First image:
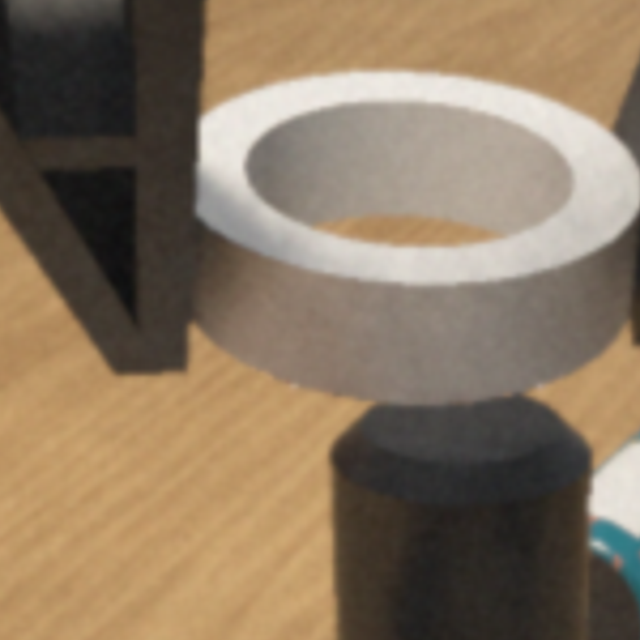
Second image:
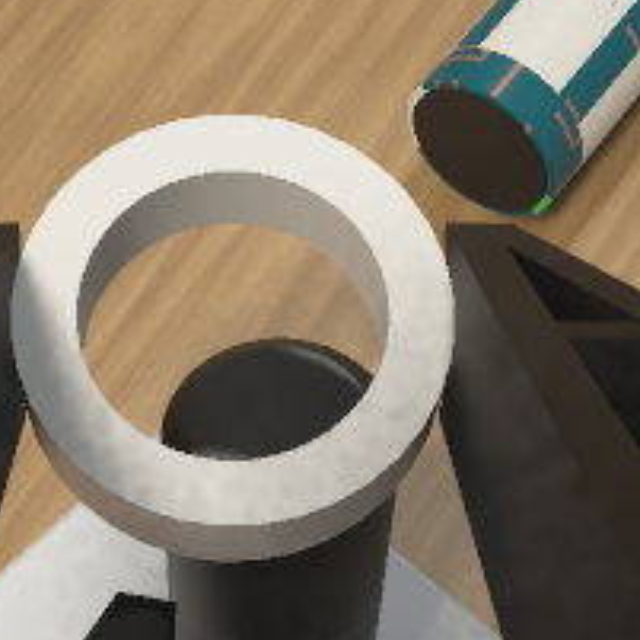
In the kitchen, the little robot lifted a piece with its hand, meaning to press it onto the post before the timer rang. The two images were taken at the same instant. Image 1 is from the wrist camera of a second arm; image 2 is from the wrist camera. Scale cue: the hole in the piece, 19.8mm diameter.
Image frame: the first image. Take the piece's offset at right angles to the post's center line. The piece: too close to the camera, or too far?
Too close

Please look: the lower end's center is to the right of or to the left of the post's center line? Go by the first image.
left

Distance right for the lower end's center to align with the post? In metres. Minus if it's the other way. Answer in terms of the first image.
0.0034

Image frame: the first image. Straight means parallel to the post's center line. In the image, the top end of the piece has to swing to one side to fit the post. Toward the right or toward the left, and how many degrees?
Toward the left, 2°

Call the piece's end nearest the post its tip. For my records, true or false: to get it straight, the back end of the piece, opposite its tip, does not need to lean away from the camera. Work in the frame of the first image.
False

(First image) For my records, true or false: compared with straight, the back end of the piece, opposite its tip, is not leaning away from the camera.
True
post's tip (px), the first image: [461, 422]
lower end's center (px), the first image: [406, 288]
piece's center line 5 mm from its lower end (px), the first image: [409, 214]
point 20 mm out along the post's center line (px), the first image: [461, 109]
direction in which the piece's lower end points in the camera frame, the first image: [-0.08, 0.76, 0.65]
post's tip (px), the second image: [281, 426]
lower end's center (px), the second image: [231, 358]
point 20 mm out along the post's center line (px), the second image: [287, 264]
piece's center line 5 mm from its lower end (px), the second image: [232, 329]
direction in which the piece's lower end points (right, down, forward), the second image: [-0.01, 0.38, 0.92]
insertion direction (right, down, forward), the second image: [0.00, 0.54, 0.84]
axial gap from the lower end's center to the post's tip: 0.0091 m
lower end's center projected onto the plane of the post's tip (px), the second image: [231, 427]
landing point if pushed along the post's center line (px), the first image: [408, 426]
